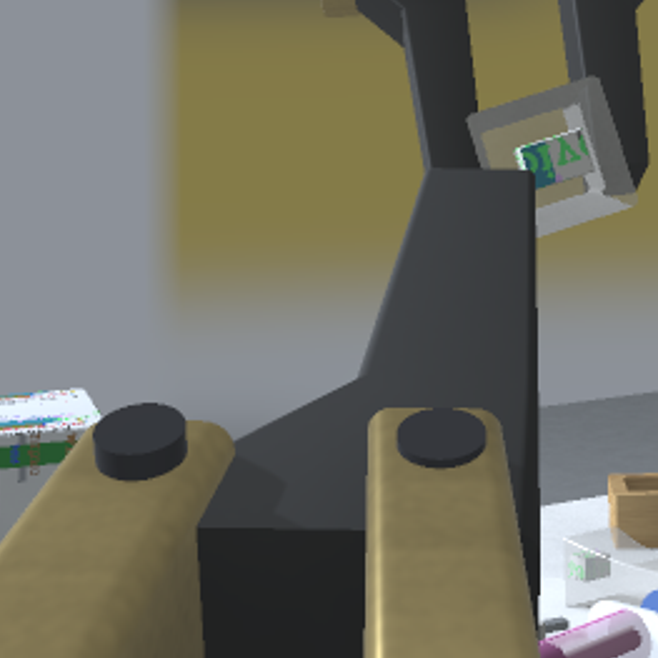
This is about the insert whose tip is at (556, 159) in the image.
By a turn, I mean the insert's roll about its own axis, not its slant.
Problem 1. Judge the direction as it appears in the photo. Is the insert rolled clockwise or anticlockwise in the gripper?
anticlockwise

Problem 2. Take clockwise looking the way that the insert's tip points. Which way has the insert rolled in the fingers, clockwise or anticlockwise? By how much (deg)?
clockwise, 12°

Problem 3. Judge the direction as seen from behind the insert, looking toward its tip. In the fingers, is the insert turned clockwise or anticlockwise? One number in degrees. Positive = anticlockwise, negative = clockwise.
-12
